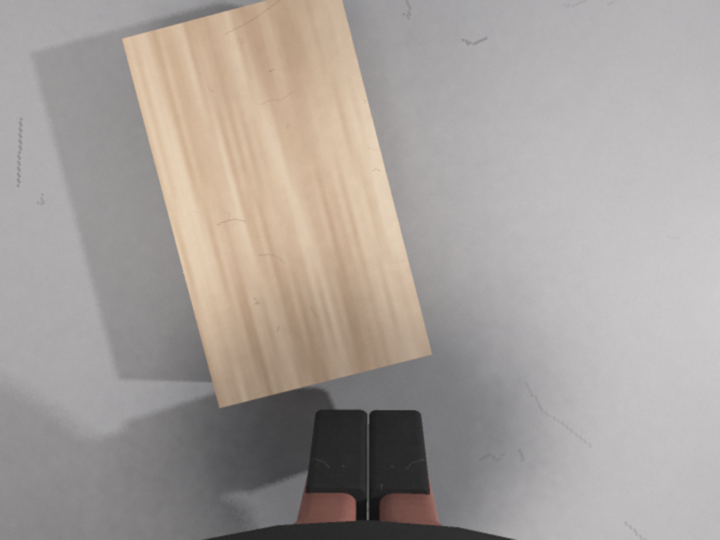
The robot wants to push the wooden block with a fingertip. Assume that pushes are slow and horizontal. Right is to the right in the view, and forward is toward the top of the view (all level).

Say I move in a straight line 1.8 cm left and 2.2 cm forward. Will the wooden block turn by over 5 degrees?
Yes
